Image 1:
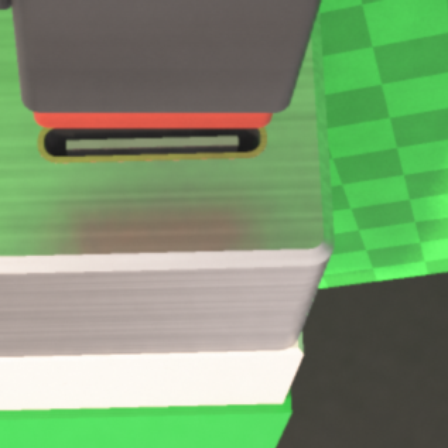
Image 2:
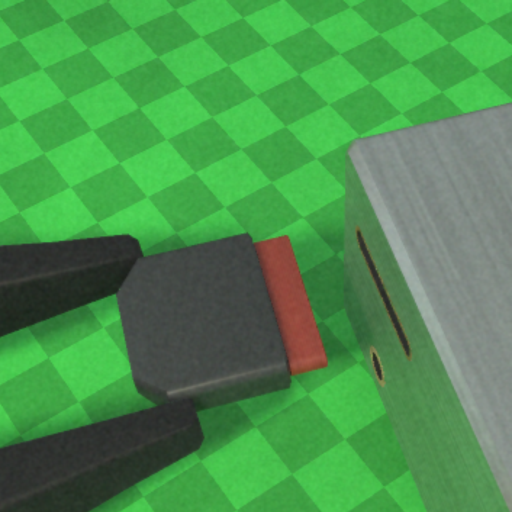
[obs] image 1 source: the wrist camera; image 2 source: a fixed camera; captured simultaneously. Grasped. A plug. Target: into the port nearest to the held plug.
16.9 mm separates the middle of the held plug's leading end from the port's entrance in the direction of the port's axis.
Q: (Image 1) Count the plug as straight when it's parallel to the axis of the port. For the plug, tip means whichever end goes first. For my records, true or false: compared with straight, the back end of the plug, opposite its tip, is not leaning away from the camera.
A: False
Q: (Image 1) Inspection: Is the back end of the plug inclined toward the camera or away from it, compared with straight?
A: The back end is inclined 2° away from the camera.
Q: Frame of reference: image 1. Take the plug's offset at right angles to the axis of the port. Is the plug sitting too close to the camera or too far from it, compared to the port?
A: Too close
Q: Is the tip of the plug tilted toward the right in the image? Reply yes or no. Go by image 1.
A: no
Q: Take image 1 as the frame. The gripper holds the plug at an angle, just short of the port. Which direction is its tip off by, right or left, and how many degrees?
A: Left, 3 degrees
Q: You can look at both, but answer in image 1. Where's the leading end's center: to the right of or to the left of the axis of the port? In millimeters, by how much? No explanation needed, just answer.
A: 0 mm
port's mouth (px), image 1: [152, 140]
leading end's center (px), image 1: [153, 113]
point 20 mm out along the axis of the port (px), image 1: [152, 70]
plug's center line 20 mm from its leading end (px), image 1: [161, 26]
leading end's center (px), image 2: [307, 298]
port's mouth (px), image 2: [382, 291]
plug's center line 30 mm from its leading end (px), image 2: [164, 333]
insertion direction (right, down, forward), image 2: [0.94, -0.27, 0.20]
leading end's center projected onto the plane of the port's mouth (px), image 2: [383, 278]
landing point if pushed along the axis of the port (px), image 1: [153, 168]
